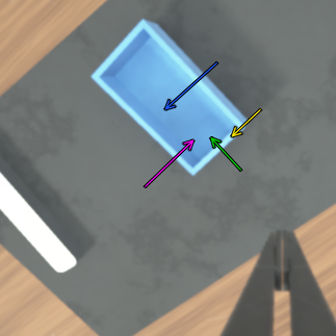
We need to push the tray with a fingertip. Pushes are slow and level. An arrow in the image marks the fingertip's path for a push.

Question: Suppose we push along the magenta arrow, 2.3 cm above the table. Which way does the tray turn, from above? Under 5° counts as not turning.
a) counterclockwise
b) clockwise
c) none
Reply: a
